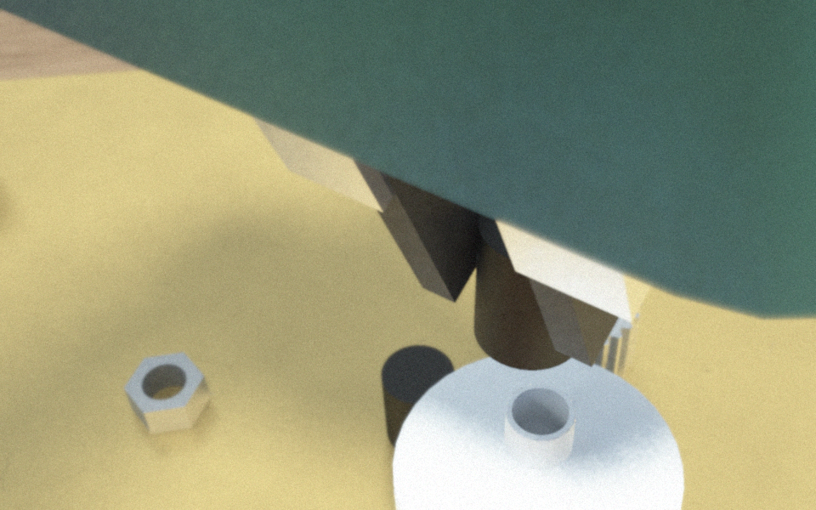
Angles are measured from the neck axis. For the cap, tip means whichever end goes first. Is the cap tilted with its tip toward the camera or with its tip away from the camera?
It's tilted 4° with its tip toward the camera.

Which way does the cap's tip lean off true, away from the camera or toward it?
Toward

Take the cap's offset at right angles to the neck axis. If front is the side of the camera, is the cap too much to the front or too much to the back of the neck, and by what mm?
Too much to the back, 0.9 mm.

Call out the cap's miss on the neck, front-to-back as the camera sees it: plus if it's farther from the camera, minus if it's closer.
+0.9 mm

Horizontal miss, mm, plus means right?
-3.1 mm

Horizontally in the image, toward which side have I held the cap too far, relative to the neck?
The left.

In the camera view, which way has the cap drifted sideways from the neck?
To the left
